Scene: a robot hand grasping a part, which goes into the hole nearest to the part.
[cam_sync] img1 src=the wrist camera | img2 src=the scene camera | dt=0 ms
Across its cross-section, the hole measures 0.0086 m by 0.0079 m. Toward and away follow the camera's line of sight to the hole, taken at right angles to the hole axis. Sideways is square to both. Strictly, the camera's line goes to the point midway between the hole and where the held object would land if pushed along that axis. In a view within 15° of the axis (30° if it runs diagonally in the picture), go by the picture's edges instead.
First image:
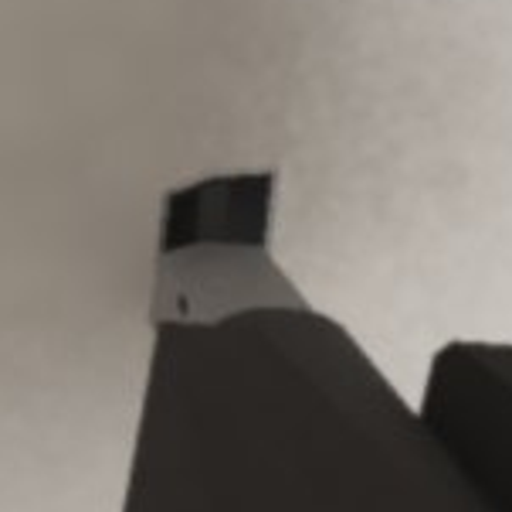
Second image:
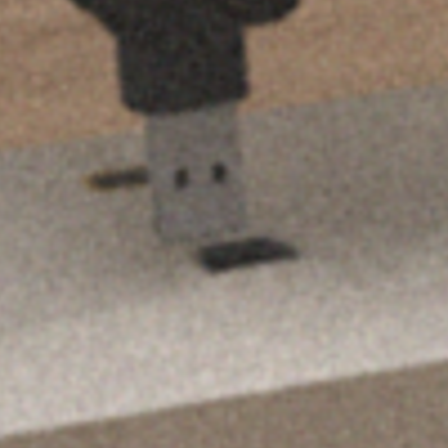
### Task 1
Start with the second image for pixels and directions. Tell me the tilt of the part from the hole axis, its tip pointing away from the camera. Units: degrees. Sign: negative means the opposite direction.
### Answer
-6

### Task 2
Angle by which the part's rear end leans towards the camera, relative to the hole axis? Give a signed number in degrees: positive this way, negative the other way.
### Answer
-6

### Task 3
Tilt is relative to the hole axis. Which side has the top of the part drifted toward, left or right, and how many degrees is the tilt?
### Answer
Left, 2°

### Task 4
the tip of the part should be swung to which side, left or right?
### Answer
left

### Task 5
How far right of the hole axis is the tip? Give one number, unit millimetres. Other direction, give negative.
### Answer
-4

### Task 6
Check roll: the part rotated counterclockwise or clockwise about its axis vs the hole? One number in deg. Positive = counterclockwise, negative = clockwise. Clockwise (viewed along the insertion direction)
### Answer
-5
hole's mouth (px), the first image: (216, 228)
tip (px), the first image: (201, 289)
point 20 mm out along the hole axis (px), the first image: (370, 376)
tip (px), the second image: (198, 231)
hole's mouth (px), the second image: (244, 253)
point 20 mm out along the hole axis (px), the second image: (232, 42)
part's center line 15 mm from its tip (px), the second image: (182, 69)
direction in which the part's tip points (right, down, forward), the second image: [0.09, 0.99, 0.05]
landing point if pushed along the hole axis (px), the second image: (199, 253)
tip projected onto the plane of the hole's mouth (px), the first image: (188, 275)
